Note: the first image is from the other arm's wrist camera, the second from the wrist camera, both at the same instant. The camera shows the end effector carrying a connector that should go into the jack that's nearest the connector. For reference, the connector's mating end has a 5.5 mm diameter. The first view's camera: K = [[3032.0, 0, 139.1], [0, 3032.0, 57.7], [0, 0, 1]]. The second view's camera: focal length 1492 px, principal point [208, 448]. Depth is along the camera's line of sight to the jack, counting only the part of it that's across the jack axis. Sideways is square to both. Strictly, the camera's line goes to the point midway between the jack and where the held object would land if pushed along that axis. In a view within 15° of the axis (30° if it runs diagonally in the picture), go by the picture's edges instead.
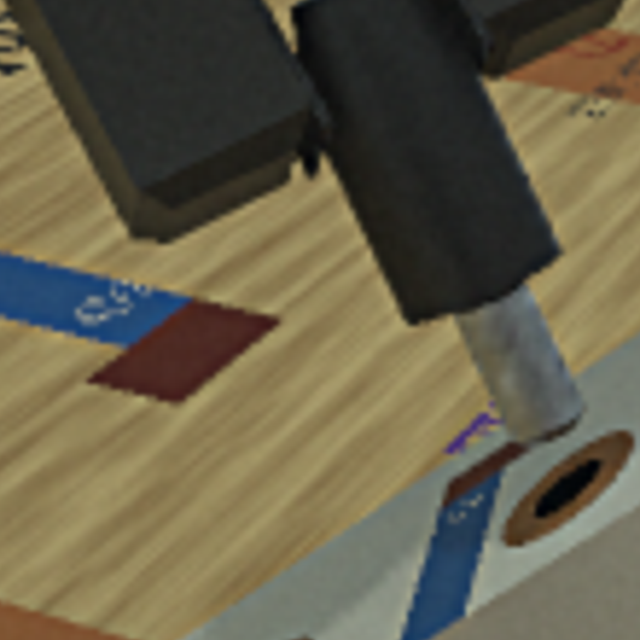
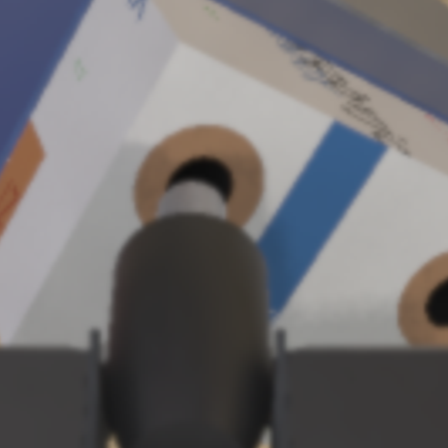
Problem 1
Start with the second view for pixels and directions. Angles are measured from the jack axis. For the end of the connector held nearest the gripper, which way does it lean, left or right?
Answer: left
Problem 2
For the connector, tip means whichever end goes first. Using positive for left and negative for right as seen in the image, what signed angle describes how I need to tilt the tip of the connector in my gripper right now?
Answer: 14°
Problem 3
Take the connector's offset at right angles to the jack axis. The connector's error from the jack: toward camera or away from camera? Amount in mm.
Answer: Toward camera, 1 mm.
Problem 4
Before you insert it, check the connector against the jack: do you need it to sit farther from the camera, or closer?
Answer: Farther
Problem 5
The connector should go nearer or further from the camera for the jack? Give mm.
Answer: Further, 1 mm.
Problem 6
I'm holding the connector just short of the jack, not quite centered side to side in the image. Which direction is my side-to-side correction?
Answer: Rightward.
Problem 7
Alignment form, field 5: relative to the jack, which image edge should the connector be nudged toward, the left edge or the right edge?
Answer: Right edge
